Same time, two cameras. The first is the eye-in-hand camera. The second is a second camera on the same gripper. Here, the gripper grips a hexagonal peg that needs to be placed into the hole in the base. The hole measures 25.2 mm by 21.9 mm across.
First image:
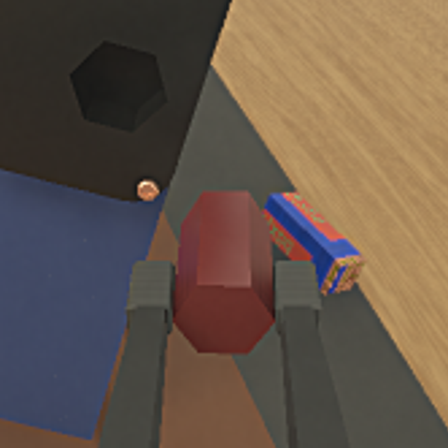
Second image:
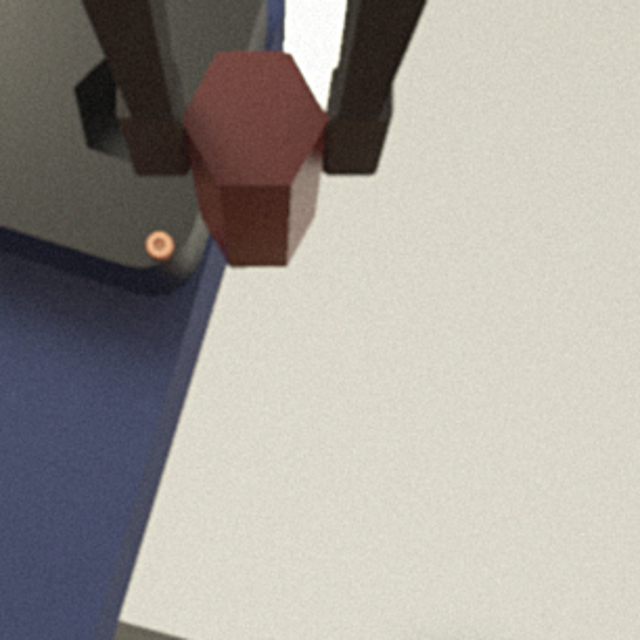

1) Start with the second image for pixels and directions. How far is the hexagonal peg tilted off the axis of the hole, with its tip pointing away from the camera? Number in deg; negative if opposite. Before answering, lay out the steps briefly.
If it were straight, the hexagonal peg would be seen about 23° from end-on
It's seen about 22° from end-on
Its rear end leans 23 - 22 = 1° nearer to the camera, so its tip points further from the camera
So: 1

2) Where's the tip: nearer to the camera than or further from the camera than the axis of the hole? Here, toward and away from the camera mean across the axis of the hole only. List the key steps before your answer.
The second image: tip at (258,216), hole at (131,106)
The first image: tip at (225,224), hole at (118,87)
Let g be the gap along the axis, d the offset away from the second image's camera, and s the offset to the right in the second image
s ≈ 21.2 mm
In the second image it looks -22.6 mm out along the axis: 0.5 g + 0.86 d - 0.09 s = -22.6
In the first image it looks 23.3 mm out along the axis: 0.4 g - 0.79 d - 0.45 s = 23.3
Solving: g = 16.1 mm, d = -33.4 mm
So: Nearer

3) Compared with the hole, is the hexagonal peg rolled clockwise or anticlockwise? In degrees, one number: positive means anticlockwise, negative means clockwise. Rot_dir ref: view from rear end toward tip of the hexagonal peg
18
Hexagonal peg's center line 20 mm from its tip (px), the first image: (224,275)
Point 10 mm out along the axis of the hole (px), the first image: (113,104)
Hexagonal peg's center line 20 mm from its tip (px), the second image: (256,167)
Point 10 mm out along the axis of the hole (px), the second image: (122,76)
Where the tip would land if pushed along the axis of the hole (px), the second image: (258,250)
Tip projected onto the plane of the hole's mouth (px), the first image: (225,191)
